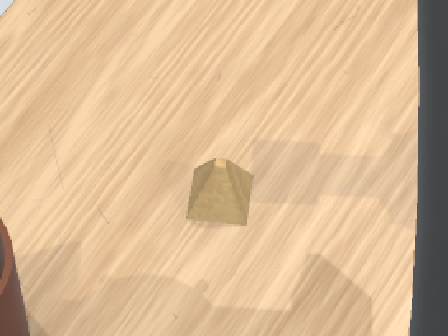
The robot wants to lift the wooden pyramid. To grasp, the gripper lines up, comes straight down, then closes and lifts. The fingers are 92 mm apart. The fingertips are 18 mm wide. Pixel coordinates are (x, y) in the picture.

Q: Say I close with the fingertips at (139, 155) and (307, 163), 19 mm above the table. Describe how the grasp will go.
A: It's held firmly, and lifts cleanly.
